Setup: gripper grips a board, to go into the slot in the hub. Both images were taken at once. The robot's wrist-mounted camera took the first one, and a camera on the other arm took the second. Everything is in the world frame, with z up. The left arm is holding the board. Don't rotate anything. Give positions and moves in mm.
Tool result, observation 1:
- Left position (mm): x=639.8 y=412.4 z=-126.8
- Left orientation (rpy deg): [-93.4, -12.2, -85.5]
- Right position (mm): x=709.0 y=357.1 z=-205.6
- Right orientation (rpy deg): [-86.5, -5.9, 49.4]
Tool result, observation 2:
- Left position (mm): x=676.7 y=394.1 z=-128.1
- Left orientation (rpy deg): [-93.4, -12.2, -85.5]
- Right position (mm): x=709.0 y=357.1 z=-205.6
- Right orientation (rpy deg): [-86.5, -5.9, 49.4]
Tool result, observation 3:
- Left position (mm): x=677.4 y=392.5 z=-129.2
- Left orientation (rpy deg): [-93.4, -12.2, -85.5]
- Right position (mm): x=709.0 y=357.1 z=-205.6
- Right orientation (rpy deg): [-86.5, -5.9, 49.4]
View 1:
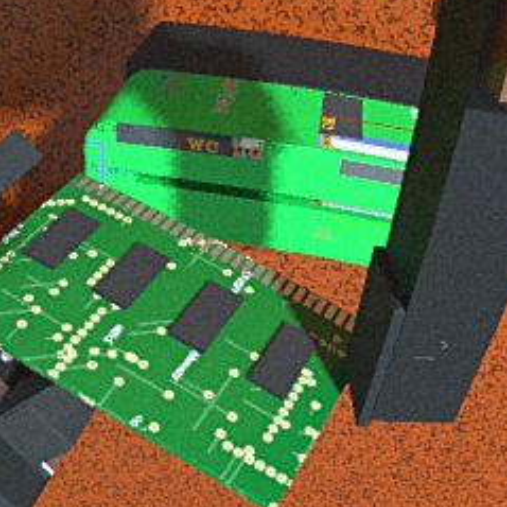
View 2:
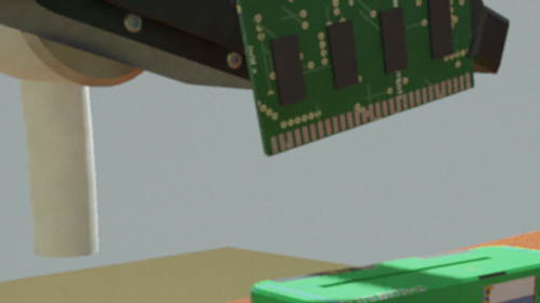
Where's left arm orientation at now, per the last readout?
[-93.4, -12.2, -85.5]
